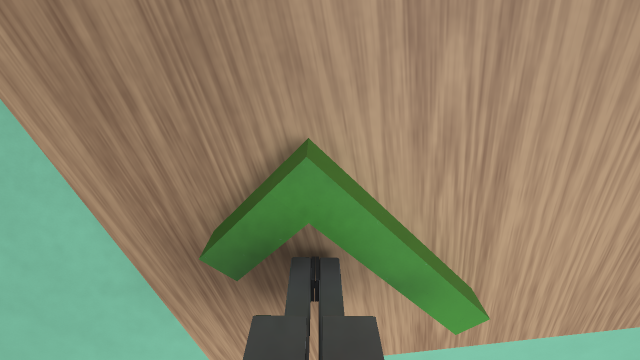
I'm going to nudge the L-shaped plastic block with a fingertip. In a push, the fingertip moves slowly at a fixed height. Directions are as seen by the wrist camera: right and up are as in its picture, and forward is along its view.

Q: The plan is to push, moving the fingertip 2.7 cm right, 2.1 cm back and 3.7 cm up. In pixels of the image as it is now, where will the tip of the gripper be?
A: [379, 195]

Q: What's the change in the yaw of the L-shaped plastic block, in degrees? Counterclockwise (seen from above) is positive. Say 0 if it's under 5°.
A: -17

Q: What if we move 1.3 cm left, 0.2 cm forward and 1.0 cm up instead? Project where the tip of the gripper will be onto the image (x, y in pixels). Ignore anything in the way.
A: [289, 246]

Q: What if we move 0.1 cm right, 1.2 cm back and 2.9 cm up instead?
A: [316, 213]
